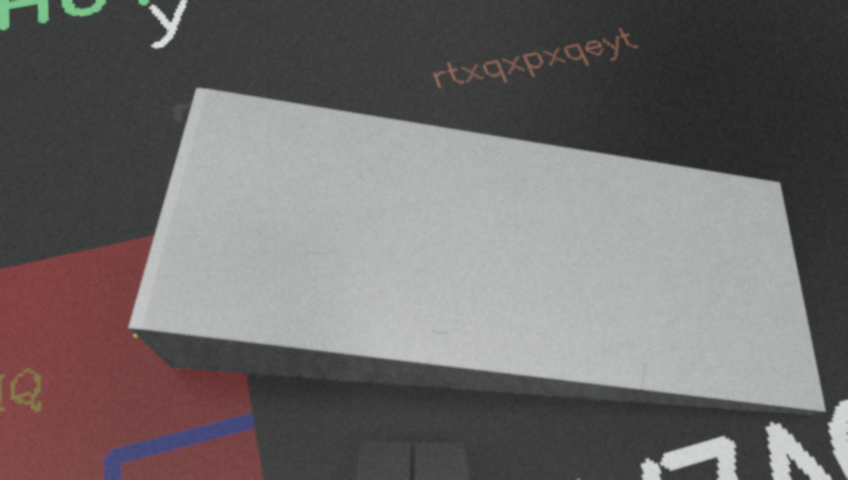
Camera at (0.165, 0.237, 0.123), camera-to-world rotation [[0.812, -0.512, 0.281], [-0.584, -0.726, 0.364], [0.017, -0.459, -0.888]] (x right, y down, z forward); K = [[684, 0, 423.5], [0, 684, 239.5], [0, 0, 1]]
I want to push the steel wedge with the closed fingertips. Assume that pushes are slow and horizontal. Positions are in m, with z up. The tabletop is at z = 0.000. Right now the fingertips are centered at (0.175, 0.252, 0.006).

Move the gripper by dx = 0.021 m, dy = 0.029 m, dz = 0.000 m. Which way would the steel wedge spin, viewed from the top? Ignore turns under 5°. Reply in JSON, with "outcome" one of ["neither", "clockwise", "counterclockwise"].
{"outcome": "neither"}

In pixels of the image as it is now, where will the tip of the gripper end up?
(416, 273)

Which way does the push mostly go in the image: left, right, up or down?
up

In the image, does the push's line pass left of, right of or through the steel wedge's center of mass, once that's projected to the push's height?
Through it
